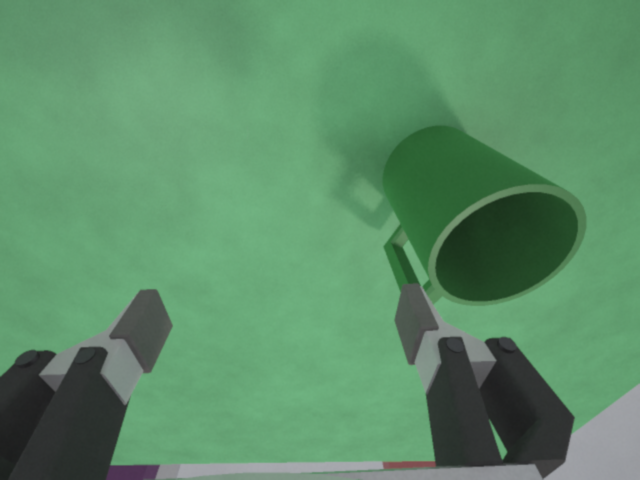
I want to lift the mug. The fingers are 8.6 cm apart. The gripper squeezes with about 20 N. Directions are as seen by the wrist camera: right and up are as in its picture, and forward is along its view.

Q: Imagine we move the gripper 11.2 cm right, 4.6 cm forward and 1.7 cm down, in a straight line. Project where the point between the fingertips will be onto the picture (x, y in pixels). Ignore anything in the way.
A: (503, 317)

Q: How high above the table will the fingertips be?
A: 11.3 cm

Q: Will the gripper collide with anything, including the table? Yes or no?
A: No

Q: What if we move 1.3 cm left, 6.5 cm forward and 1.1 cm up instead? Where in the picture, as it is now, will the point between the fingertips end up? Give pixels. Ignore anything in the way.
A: (275, 263)

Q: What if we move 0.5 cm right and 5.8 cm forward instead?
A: (304, 282)

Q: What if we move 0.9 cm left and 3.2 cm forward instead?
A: (273, 290)

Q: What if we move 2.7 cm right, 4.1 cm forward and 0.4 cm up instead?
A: (346, 278)

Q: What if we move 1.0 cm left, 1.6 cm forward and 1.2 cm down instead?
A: (266, 325)

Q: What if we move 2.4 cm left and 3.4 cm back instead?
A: (170, 336)

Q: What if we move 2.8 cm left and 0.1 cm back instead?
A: (208, 306)

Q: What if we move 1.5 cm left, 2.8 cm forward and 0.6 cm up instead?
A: (259, 279)
